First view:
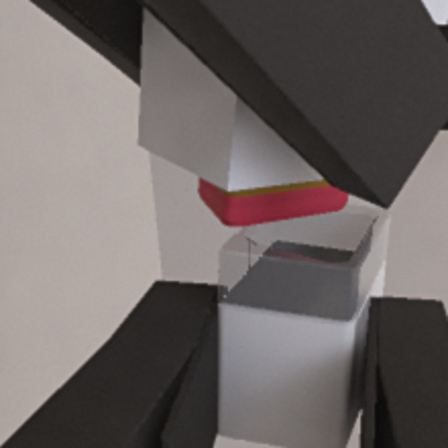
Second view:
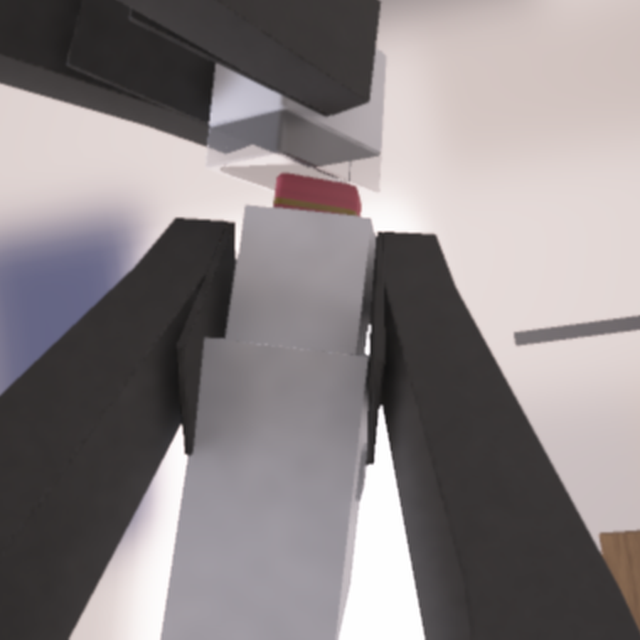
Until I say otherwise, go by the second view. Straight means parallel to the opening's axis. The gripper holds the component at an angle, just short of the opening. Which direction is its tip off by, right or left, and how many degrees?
Right, 3.2 degrees
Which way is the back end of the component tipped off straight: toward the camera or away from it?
The back end is tipped away from the camera.
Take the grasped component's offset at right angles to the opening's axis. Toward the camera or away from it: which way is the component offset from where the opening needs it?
Toward
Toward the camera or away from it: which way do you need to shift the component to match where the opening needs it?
Away
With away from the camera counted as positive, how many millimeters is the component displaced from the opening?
-5.4 mm
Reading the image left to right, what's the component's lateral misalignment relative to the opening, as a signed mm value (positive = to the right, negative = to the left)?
+5.4 mm
